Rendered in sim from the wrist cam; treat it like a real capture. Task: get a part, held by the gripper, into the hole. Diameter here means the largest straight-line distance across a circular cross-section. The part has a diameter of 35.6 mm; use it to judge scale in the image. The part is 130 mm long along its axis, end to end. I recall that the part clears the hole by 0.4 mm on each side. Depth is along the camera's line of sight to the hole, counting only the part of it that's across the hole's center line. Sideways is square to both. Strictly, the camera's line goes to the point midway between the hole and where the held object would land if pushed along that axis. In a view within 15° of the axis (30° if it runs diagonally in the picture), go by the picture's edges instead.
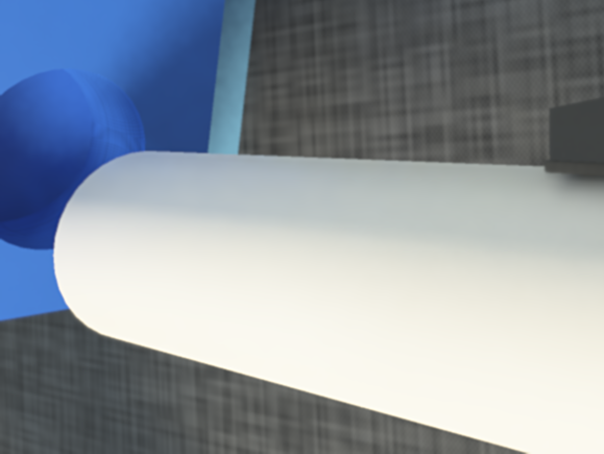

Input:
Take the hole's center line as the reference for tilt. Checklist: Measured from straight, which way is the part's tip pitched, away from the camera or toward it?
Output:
The tip is pitched 6° away from the camera.

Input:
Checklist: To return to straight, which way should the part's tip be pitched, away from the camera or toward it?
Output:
The tip should be pitched 6° toward the camera.

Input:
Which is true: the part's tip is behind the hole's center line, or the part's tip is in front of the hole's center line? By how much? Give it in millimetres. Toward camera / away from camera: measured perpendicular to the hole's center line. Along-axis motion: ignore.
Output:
12.8 mm behind

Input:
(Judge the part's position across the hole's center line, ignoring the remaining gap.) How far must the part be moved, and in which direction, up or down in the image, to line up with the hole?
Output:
7.9 mm up

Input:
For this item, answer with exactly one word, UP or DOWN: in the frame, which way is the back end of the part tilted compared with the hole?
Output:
UP

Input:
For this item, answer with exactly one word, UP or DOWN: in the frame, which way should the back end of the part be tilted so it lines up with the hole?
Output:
DOWN

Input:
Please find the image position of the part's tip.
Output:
[145, 244]

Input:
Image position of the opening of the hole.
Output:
[61, 159]

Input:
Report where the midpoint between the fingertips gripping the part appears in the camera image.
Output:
[583, 312]

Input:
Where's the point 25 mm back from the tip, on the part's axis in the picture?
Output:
[222, 255]

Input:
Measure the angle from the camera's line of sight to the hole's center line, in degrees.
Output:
30

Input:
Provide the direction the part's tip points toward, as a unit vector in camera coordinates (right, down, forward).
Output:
[-0.77, 0.03, 0.64]

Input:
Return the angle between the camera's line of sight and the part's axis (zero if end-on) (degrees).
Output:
31

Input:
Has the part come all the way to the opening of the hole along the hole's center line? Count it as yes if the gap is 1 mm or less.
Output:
No

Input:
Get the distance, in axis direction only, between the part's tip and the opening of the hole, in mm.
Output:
19.6

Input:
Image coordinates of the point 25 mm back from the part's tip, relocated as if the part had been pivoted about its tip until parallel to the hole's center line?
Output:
[223, 281]

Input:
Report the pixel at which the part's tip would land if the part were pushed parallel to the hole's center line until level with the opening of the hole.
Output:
[93, 219]
